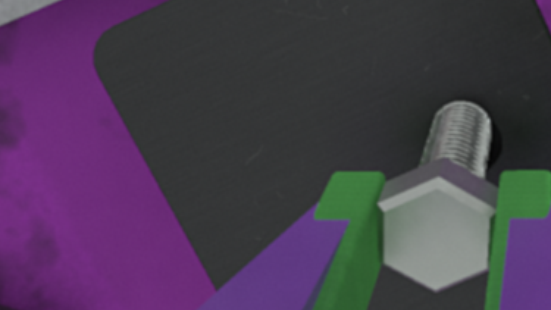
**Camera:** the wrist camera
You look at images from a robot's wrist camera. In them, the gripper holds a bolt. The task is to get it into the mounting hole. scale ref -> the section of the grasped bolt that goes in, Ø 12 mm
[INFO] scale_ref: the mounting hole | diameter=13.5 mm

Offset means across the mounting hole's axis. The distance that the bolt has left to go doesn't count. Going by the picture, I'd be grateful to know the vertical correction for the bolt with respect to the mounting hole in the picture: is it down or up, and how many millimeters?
Down, 4.5 mm

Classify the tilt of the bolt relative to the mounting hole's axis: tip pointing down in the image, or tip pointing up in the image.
Up

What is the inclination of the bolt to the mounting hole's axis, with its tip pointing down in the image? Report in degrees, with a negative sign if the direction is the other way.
-15

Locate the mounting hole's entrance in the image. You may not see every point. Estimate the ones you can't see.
(470, 143)

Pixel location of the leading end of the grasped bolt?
(462, 126)

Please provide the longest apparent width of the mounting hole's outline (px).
64 px

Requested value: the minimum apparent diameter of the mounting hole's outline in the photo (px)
62 px

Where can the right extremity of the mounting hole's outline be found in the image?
(502, 143)

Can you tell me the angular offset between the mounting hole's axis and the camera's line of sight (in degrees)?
12 deg

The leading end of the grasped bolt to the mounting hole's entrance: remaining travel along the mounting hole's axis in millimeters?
Hard to tell from nearly end-on: probably 0 to 18 mm. A look from the side would help.

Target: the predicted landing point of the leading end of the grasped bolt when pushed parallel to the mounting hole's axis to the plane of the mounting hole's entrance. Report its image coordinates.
(465, 122)
